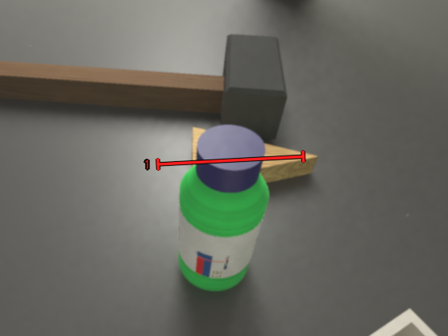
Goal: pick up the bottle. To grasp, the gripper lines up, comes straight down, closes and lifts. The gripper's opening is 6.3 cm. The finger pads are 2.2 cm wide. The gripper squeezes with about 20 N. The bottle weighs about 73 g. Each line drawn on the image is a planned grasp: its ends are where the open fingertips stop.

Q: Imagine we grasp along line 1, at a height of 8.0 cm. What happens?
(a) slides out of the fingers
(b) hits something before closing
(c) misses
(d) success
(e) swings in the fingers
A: d
